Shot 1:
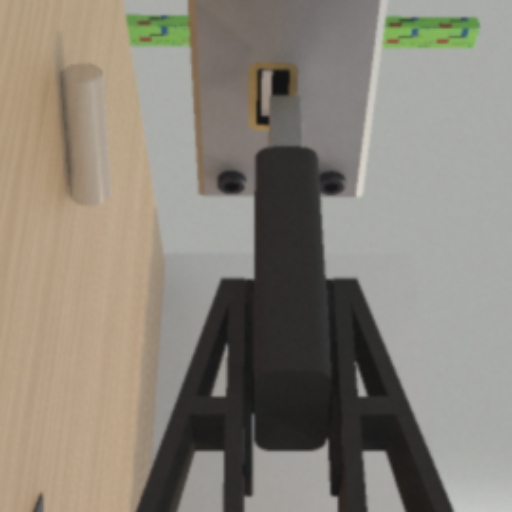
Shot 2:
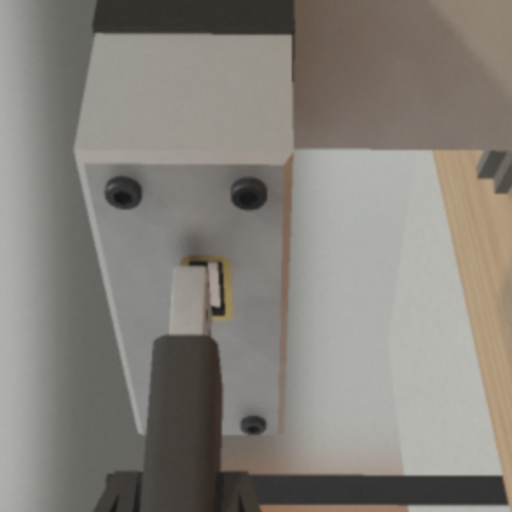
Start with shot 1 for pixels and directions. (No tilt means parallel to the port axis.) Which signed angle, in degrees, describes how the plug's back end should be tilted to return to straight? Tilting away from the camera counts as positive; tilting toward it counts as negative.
+5.1°

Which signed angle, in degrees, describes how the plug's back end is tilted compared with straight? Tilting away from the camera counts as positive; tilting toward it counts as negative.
-5.1°

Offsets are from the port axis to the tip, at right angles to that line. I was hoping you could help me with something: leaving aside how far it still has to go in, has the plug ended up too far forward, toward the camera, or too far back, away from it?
back

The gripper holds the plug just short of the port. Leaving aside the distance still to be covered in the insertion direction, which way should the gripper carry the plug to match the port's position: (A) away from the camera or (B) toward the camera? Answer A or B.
B

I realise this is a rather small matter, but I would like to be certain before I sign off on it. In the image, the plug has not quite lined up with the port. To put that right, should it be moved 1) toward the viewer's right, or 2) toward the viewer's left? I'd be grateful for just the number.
2

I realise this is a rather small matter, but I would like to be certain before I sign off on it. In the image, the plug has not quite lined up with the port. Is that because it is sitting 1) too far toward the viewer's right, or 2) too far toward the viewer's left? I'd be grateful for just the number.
1

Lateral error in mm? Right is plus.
1.6 mm
